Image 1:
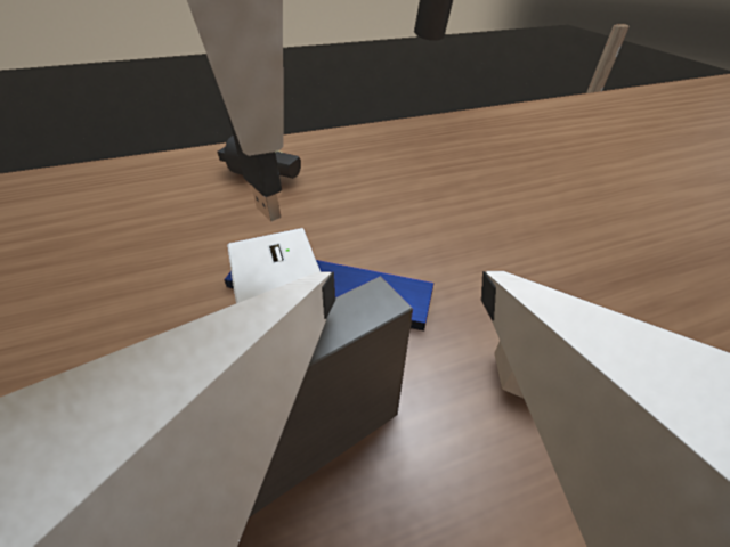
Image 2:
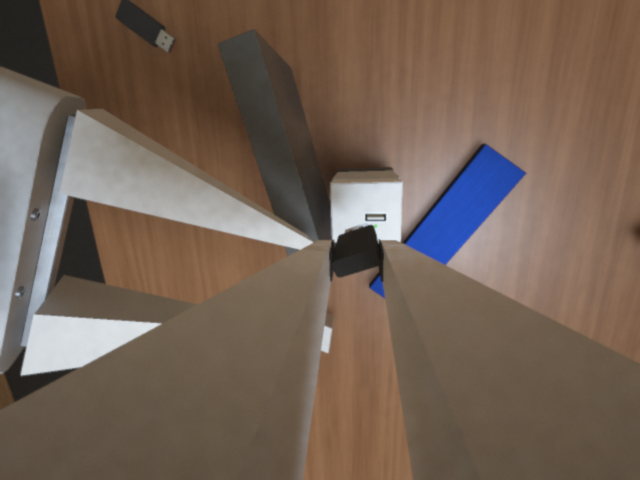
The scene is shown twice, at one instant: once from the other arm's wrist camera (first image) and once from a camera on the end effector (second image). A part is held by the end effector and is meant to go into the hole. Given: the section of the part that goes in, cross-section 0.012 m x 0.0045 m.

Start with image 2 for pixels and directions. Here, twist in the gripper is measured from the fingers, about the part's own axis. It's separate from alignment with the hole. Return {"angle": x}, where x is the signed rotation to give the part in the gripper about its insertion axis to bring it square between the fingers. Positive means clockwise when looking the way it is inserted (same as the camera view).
{"angle": 19}

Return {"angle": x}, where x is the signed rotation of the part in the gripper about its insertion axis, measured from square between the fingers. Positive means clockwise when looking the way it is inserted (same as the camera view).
{"angle": -19}

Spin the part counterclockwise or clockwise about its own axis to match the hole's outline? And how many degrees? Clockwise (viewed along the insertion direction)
19° clockwise

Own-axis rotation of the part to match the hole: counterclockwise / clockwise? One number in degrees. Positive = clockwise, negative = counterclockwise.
19

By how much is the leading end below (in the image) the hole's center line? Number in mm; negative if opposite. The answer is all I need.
0.4
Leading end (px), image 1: [268, 212]
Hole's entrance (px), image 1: [276, 253]
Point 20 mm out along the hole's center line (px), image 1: [268, 216]
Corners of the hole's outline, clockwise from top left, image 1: [268, 245], [279, 243], [284, 260], [273, 262]
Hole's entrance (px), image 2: [375, 217]
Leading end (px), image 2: [357, 229]
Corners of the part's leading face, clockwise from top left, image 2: [344, 229], [367, 222], [370, 230], [347, 237]
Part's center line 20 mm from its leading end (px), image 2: [356, 241]
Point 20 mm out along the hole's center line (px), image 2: [377, 225]
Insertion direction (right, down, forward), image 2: [0.13, -0.29, 0.95]
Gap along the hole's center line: 28.6 mm
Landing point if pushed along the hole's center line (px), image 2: [358, 217]
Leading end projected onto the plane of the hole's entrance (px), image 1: [280, 267]

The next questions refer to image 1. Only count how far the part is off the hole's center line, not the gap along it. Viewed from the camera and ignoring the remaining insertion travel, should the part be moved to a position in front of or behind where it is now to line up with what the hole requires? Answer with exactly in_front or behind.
behind
